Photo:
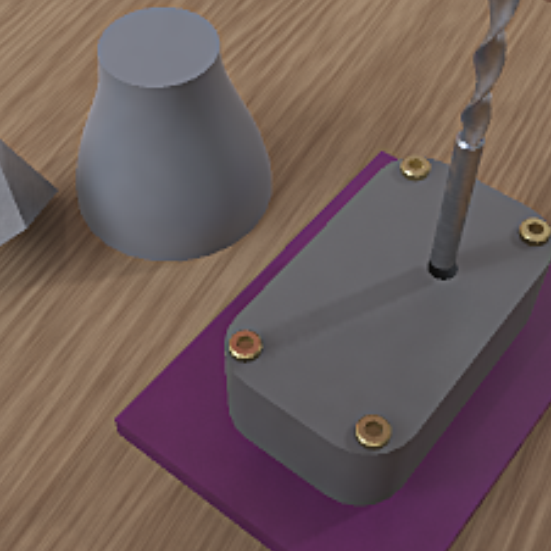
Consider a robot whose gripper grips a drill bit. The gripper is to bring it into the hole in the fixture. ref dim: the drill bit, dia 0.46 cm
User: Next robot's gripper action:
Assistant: It's lined up and straight, so slide it straight in.
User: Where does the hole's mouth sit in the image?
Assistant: [442, 267]
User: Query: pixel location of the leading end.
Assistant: [442, 260]
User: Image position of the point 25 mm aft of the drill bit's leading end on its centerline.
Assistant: [464, 165]
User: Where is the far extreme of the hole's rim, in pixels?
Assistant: [445, 256]
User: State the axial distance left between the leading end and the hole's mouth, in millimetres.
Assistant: 2.4
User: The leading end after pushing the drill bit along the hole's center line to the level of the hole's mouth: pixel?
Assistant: [440, 269]
